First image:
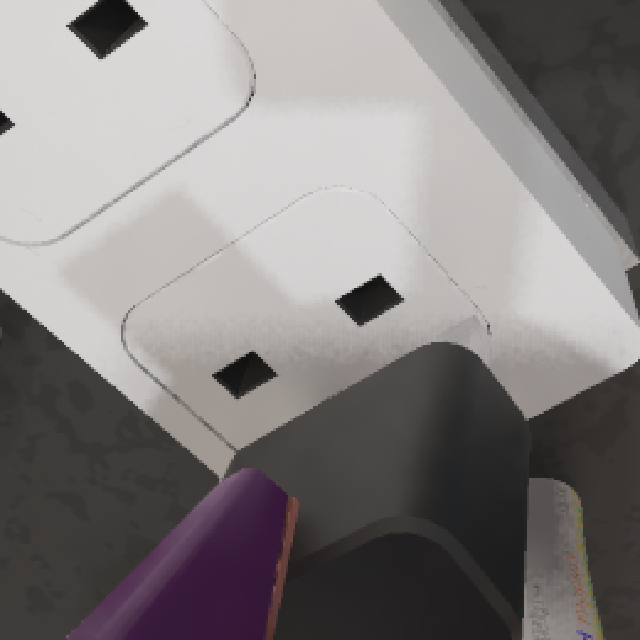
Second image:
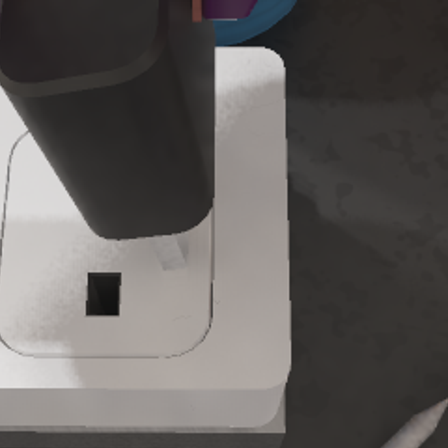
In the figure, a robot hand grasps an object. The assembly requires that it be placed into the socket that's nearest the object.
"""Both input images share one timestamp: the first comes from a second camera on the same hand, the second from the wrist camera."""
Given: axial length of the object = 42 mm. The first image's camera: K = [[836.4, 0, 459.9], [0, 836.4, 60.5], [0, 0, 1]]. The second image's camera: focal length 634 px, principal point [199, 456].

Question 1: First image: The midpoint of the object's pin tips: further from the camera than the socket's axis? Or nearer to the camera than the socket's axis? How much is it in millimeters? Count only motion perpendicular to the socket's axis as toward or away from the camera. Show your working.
The first image: leading end at [399, 371], socket at [305, 338]
The second image: leading end at [178, 194], socket at [106, 233]
Let g be the gap along the axis, d the offset away from the first image's camera, and s the offset to the right in the first image
s ≈ 13.3 mm
In the first image it looks 1.7 mm out along the axis: 0.68 g + 0.73 d - 0.06 s = 1.7
In the second image it looks 3.1 mm out along the axis: 0.57 g - 0.73 d + 0.38 s = 3.1
Solving: g = 0.4 mm, d = 3.0 mm
Final answer: further, 3.0 mm
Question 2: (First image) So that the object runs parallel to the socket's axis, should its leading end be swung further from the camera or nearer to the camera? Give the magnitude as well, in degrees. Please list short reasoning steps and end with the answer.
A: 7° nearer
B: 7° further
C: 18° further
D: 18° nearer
Leading end at [399, 371]
30 mm back along its center line: [347, 550]
If it were straight, that would be at [379, 583]
The difference has a component of 24.0 px nearer to the camera
At about 6.52 px/mm, that's 24.0 / 6.52 = 3.7 mm
Its tail end leans asin(3.7 / 30) = 7° that way, so its leading end points further from the camera
Final answer: A
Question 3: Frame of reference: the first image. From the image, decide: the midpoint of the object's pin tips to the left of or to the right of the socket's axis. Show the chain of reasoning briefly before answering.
Leading end at [399, 371], socket at [305, 338]
Gap along the axis ≈ 0.4 mm
Pushed straight in, it lands at [399, 369]
Its miss has a component of 97.3 px to the right
Scale that way ≈ 7.33 px/mm
Offset = 97.3 / 7.33 = 13.3 mm
Final answer: right
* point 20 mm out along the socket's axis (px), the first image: [275, 462]
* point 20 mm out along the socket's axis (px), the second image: [82, 146]
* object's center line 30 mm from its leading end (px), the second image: [120, 38]
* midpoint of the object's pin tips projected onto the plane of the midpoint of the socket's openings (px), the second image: [178, 196]
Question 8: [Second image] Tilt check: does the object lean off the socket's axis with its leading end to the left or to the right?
right
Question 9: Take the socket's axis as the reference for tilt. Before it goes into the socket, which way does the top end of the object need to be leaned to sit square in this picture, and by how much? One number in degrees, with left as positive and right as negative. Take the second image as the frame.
-10°
